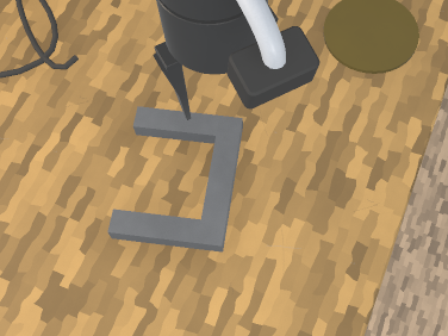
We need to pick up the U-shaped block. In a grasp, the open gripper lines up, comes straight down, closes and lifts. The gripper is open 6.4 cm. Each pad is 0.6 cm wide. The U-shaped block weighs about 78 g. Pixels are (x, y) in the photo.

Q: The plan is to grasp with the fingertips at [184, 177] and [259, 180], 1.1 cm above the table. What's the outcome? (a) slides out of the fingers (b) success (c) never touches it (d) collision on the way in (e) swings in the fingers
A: b
